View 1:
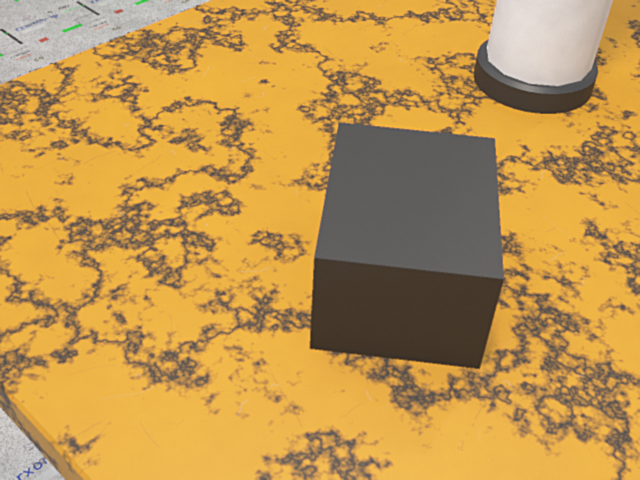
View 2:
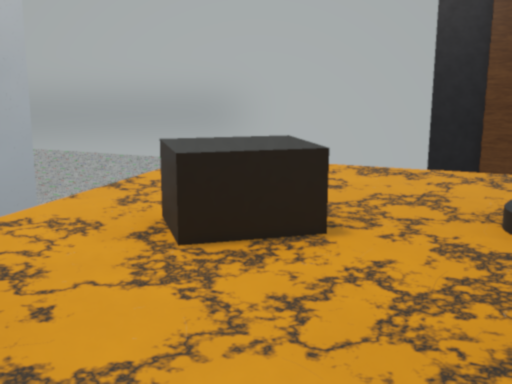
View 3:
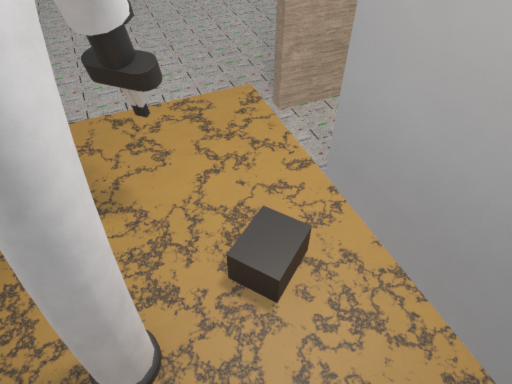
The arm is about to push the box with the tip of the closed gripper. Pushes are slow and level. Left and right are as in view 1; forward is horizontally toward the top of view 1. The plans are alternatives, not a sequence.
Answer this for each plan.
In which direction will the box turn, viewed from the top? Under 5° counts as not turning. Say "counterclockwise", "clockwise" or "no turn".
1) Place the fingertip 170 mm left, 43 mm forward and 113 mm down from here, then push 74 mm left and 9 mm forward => clockwise
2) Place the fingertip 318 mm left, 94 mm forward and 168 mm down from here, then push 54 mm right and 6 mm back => clockwise
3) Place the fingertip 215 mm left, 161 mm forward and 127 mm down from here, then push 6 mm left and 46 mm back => clockwise
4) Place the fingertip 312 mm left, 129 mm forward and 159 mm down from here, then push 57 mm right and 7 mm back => clockwise
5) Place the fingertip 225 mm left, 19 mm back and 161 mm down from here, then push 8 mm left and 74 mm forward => counterclockwise
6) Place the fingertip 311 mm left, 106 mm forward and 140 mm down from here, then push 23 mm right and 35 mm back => counterclockwise
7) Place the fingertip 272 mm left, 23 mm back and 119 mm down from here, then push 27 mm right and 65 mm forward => counterclockwise
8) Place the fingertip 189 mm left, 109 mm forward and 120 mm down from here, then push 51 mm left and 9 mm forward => counterclockwise
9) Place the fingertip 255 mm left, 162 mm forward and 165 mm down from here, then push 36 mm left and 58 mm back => counterclockwise
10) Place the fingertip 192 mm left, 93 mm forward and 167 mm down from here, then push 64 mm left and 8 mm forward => counterclockwise
